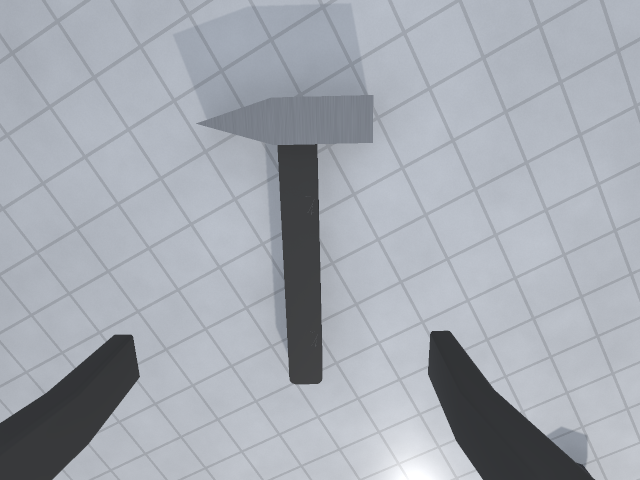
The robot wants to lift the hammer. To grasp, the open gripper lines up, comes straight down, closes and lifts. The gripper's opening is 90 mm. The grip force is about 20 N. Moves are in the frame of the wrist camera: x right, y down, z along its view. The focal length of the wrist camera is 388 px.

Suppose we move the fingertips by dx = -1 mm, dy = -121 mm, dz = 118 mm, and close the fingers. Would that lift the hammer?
No

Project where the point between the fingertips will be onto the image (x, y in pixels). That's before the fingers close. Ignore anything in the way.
(298, 100)

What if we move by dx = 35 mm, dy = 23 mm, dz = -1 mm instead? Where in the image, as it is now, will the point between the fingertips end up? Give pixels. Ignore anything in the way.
(394, 431)

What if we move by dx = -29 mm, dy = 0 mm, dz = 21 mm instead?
(205, 338)

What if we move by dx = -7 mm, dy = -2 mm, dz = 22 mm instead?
(268, 332)

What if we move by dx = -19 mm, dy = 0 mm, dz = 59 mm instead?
(252, 317)

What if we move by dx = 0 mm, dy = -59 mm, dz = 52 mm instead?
(293, 186)

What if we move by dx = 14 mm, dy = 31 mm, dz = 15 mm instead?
(326, 432)

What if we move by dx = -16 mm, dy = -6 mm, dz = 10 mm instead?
(237, 329)

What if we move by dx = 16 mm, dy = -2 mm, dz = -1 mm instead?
(333, 349)
